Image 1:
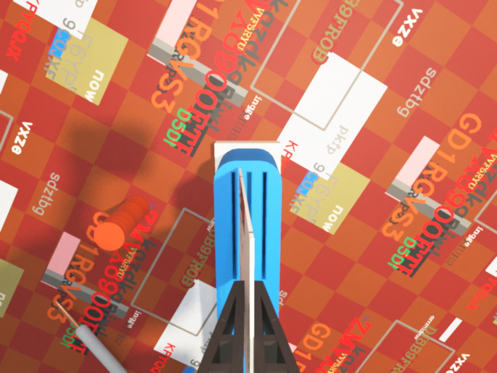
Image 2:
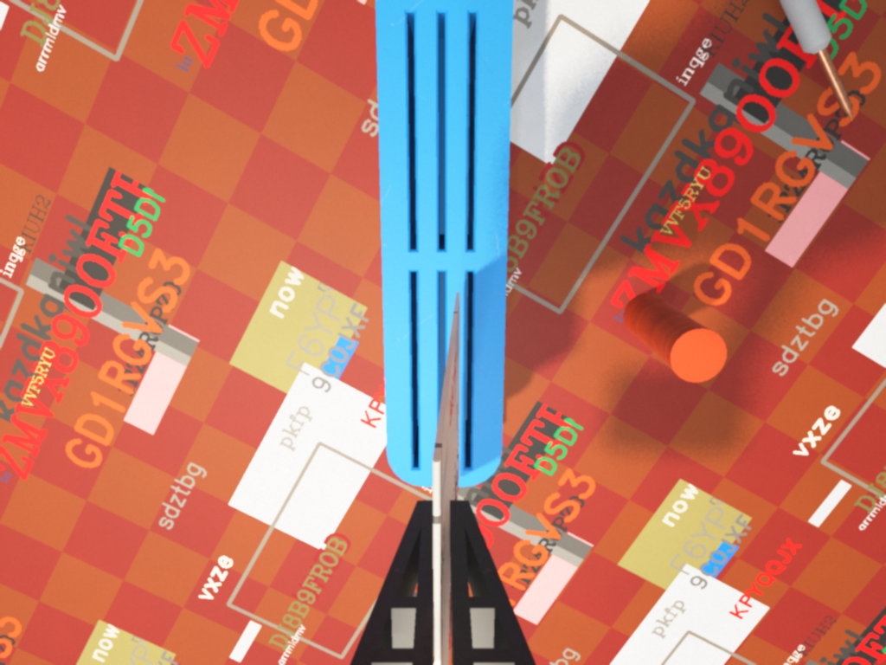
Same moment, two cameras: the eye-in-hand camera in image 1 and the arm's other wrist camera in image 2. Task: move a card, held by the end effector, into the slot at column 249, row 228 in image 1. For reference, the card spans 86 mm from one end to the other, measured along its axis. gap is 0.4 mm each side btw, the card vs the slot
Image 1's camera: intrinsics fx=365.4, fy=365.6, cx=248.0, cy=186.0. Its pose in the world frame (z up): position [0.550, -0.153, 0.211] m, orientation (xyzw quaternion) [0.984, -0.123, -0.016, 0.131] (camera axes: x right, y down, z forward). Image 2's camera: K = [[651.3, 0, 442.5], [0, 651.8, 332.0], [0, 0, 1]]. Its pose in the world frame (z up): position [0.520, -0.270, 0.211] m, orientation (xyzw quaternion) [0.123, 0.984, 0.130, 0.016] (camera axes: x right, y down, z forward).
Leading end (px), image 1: (240, 225)
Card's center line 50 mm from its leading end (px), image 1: (245, 276)
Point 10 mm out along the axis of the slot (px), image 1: (249, 236)
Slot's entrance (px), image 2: (441, 374)
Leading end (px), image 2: (457, 393)
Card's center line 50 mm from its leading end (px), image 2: (449, 498)
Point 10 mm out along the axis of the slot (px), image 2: (441, 387)
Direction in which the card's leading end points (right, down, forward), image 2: [0.05, -0.29, 0.95]
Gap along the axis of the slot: 5 mm
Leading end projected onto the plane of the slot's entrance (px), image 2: (457, 386)
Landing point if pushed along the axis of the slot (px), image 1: (240, 221)
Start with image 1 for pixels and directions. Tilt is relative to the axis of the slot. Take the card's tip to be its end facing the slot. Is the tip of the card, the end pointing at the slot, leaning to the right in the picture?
No
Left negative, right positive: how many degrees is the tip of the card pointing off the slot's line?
-3°
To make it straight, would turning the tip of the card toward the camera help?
Yes
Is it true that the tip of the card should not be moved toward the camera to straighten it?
No
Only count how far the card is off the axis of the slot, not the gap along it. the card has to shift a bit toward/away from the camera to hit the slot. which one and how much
away, 3 mm
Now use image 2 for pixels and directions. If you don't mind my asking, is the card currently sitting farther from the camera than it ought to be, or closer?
farther
